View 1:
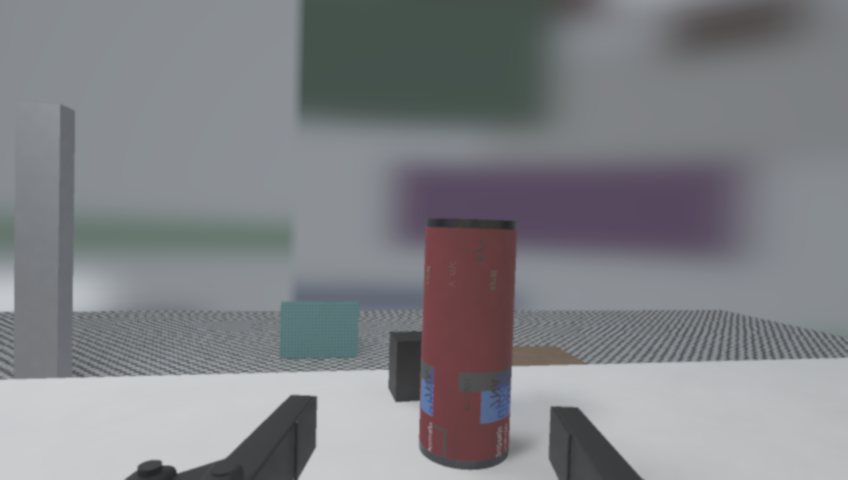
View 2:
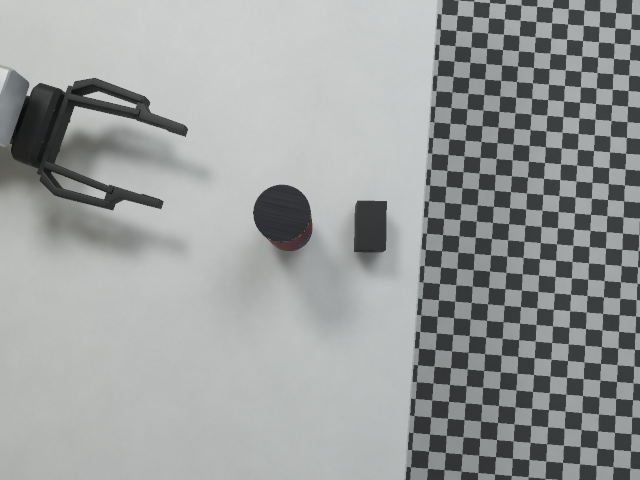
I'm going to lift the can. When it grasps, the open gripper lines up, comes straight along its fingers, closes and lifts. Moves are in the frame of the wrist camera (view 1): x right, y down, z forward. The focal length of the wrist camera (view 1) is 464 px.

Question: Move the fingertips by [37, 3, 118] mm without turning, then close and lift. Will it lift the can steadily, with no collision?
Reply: No.
